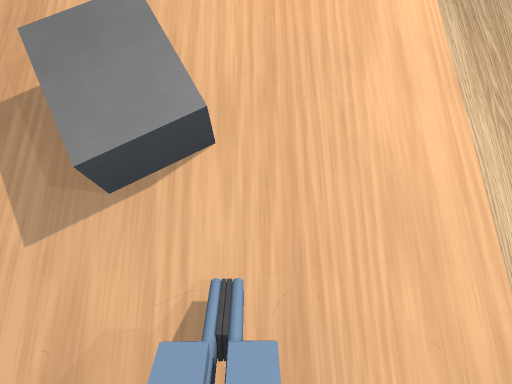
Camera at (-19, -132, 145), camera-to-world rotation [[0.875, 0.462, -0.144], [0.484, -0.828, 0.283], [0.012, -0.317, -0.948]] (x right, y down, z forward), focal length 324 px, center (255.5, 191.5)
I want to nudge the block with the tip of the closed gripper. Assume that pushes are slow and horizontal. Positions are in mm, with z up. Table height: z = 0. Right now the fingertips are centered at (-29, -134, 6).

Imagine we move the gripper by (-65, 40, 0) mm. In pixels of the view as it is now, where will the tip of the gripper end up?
(152, 144)

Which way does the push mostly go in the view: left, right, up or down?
up

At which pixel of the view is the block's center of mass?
(122, 89)

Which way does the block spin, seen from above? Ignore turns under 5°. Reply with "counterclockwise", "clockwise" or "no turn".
no turn
